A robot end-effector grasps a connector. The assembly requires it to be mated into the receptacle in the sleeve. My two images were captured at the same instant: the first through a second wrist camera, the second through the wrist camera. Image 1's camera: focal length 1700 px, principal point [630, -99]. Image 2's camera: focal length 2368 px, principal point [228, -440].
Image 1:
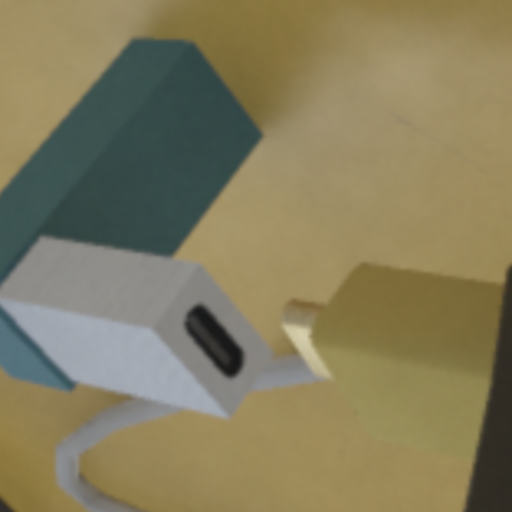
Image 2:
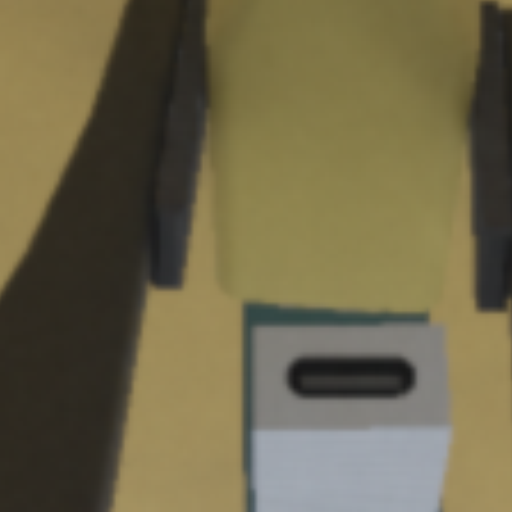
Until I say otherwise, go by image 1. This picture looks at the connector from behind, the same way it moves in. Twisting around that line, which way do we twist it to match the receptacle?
Counterclockwise.
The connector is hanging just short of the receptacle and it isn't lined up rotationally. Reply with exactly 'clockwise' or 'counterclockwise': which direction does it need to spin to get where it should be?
counterclockwise
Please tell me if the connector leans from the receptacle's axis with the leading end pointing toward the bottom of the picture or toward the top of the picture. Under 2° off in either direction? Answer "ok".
ok
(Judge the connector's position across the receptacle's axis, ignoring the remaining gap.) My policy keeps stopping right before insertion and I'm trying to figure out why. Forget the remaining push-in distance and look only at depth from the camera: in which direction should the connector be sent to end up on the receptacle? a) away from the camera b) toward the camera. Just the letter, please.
a
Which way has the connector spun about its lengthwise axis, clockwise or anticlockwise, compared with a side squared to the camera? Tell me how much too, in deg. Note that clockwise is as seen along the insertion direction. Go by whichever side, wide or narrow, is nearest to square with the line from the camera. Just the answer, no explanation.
Clockwise, 34.0°
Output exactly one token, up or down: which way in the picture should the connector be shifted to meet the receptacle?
down
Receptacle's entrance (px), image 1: [215, 341]
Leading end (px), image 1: [305, 338]
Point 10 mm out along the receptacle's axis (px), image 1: [295, 358]
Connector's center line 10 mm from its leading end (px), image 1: [394, 355]
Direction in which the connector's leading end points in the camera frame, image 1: [-0.81, 0.01, 0.58]
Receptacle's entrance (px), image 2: [351, 376]
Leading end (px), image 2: [328, 291]
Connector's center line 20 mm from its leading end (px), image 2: [336, 147]
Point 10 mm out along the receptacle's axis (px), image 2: [355, 316]
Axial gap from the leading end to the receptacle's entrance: 11.6 mm
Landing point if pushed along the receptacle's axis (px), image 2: [325, 361]
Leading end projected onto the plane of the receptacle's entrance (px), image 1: [211, 320]
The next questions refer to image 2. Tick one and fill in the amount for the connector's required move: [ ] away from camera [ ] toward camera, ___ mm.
Toward camera, 0.9 mm
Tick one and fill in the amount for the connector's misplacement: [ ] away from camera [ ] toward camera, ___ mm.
Away from camera, 0.9 mm
